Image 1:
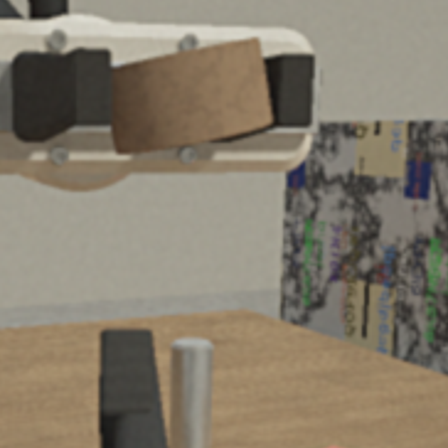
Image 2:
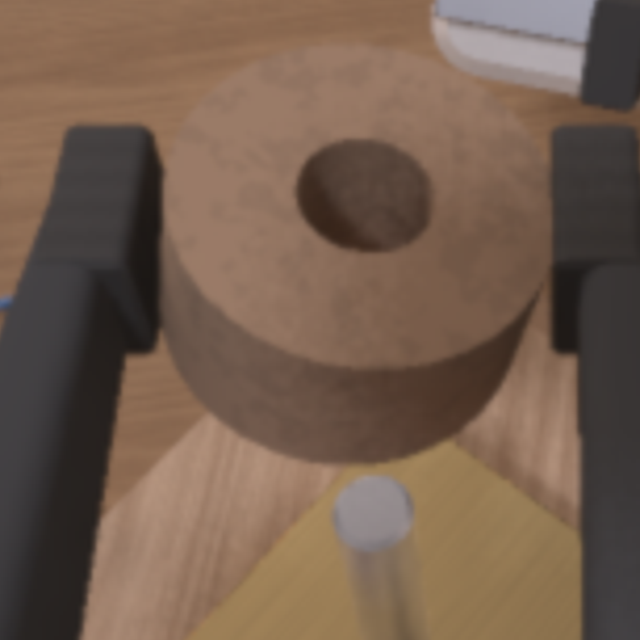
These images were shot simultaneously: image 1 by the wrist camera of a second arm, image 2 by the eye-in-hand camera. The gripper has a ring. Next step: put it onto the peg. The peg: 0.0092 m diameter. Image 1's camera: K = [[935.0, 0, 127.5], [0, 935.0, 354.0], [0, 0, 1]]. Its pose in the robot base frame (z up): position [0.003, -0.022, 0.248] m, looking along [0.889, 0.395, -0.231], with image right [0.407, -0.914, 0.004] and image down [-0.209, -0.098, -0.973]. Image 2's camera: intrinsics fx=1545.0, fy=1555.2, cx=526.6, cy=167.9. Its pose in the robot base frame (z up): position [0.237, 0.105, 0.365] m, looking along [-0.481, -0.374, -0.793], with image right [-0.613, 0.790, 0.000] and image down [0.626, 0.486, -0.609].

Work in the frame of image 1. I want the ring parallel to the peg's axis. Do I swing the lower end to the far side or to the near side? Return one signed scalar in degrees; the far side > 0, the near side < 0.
-4

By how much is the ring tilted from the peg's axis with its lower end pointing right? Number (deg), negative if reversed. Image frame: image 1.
11

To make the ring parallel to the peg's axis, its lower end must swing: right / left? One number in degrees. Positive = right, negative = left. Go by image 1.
-11

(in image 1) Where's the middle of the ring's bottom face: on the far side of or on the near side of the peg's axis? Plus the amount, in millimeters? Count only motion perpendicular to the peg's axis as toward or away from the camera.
Near side, 0.3 mm
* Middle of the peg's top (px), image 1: x=192, y=342
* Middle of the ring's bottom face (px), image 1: x=193, y=138
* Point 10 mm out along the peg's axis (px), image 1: x=193, y=296
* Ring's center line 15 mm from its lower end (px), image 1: x=180, y=62
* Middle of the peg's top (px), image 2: x=372, y=509
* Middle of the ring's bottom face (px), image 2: x=343, y=302
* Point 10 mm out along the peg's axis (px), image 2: x=365, y=468
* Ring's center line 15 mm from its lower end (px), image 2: x=363, y=206
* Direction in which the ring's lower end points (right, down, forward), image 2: [-0.21, 0.59, 0.78]
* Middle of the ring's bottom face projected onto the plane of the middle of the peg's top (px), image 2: x=378, y=509
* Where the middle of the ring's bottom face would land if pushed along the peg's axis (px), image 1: x=189, y=342
